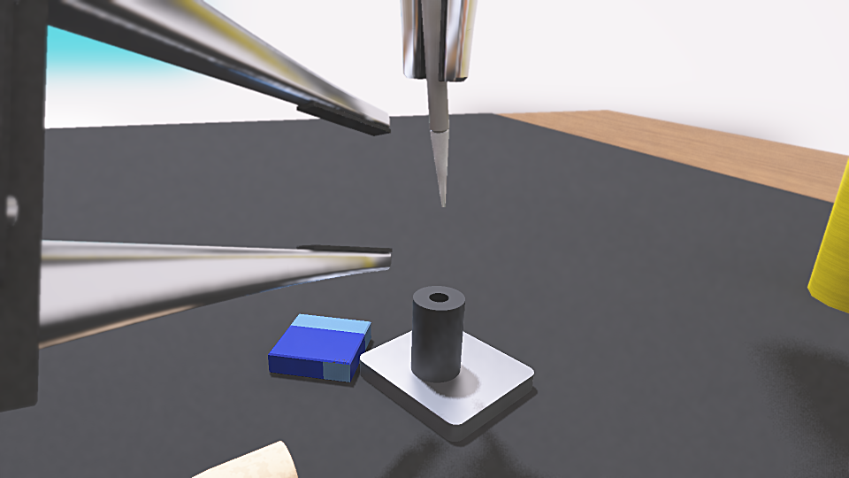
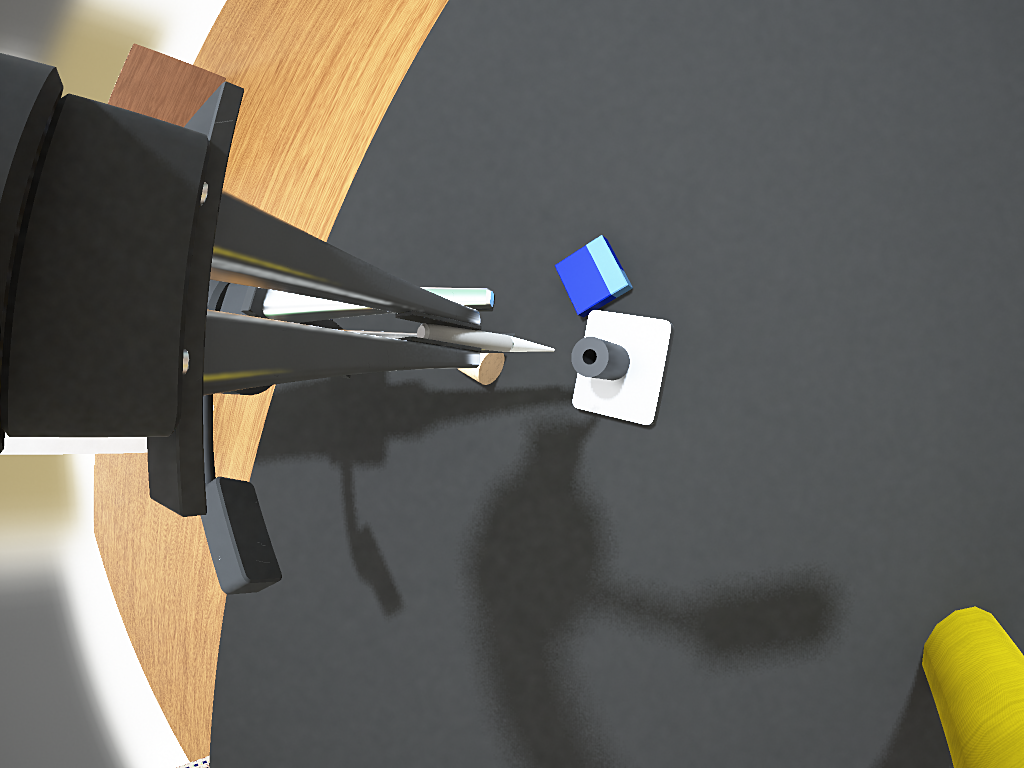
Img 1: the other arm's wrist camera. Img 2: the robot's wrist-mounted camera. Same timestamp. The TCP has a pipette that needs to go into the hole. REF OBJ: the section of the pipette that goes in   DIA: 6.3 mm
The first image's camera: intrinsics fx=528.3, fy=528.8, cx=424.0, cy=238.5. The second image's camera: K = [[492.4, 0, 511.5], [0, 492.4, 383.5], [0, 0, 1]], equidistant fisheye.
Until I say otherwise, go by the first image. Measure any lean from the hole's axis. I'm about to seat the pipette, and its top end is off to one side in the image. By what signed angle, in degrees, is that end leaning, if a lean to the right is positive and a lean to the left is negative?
-5°
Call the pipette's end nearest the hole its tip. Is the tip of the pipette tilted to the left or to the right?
The tip is tilted to the right.
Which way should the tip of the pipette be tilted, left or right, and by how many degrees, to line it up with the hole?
Left, 5 degrees
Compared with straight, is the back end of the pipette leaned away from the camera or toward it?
Toward the camera
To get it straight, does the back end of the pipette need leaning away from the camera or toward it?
Away from the camera
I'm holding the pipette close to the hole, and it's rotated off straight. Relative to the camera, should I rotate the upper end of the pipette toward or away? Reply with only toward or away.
away
